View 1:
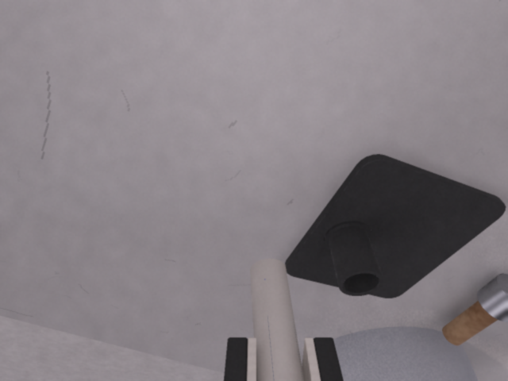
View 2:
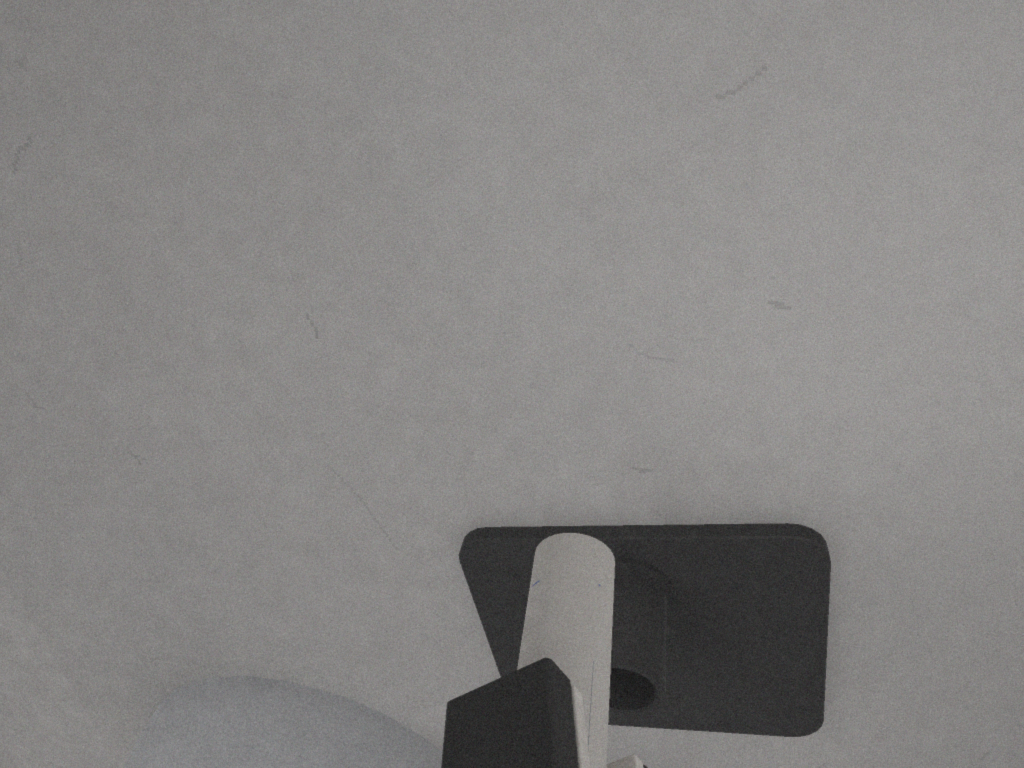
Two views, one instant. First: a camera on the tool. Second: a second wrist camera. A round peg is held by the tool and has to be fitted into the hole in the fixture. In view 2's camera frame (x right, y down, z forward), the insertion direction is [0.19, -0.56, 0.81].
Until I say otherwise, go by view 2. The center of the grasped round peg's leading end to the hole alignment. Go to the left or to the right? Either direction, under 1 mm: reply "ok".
Right
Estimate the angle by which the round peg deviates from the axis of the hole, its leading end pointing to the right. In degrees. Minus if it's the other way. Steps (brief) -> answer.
Leading end at (574, 559)
10 mm back along its center line: (569, 611)
If it were straight, that would be at (567, 608)
The difference has a component of 2.3 px to the right
At about 6.45 px/mm, that's 2.3 / 6.45 = 0.4 mm
Its tail end leans asin(0.4 / 10) = 2° that way, so its leading end points to the left
Final answer: -2
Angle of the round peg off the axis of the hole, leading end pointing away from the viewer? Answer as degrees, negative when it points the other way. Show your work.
If it were straight, the round peg would be seen about 49° from end-on
It's seen about 52° from end-on
Its tail end leans 52 - 49 = 3° away from the viewer, so its leading end points toward the viewer
Final answer: -3
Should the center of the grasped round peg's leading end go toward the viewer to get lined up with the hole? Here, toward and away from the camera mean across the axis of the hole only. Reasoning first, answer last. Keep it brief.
View 2: leading end at (574, 559), hole at (619, 691)
View 1: leading end at (267, 269), hole at (361, 284)
Let g be the gap along the axis, d the offset away from view 2's camera, and s the offset to the right in view 2
s ≈ -10.4 mm
In view 2 it looks -19.1 mm out along the axis: 0.85 g + 0.53 d + 0.02 s = -19.1
In view 1 it looks -31.0 mm across the axis (right is positive): 0.59 d + 0.81 s = -31.0
Solving: g = 1.6 mm, d = -38.3 mm
Final answer: No
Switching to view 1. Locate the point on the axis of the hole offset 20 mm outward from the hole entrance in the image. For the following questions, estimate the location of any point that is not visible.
(375, 333)
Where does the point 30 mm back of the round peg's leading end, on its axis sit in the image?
(277, 353)
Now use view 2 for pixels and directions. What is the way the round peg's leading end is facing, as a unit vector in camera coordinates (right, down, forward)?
[0.15, -0.61, 0.78]
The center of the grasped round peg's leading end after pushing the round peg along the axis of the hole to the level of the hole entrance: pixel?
(575, 551)
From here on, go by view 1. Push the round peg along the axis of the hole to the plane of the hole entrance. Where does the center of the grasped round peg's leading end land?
(267, 265)
